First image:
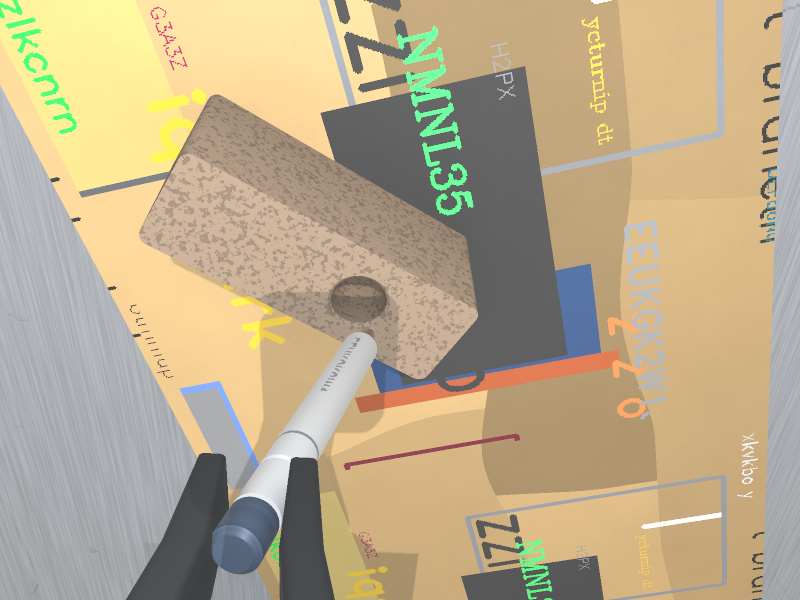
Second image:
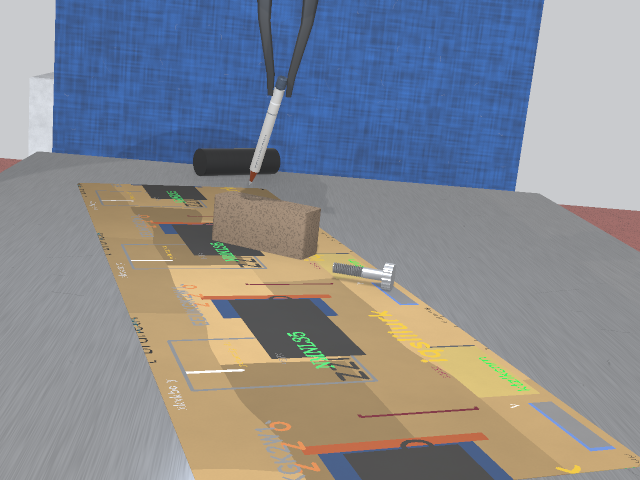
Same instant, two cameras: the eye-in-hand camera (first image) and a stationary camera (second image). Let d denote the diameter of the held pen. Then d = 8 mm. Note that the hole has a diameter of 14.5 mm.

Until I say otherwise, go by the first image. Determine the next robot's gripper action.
Swing the held pen's back end 11° to the right and 17° further from the camera, pivoting on its leading end. Move the held pen 4 mm to the left. Then push it straight in.
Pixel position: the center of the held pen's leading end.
[372, 328]
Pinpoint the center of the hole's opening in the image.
[358, 302]
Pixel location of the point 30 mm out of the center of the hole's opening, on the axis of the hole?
[354, 377]
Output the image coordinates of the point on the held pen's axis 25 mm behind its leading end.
[349, 366]
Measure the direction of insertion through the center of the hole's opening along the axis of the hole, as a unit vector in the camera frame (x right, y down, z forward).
[-0.01, -0.57, 0.82]
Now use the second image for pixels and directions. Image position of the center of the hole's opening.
[253, 198]
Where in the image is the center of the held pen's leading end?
[249, 184]
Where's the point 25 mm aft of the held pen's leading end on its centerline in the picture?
[258, 157]
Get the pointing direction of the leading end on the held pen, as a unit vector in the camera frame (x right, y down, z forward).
[-0.31, 0.82, 0.48]
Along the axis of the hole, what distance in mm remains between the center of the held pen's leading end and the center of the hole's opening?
11 mm
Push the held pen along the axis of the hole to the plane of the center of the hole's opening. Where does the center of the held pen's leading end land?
[248, 198]
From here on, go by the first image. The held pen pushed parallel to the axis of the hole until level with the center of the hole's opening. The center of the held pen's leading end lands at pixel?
[373, 302]
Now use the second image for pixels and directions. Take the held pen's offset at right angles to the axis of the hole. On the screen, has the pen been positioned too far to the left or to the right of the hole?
It has been positioned too far to the left.
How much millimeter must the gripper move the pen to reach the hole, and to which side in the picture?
4 mm to the right
